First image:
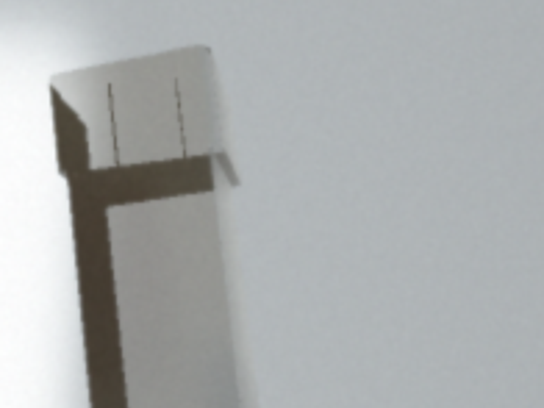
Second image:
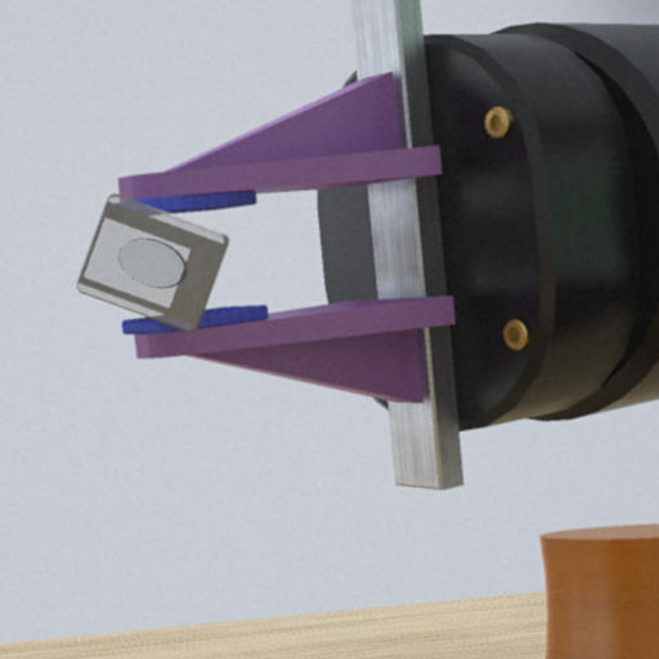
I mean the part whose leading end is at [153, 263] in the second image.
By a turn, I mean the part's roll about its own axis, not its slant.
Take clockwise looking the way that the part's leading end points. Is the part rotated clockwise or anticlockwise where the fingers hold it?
anticlockwise
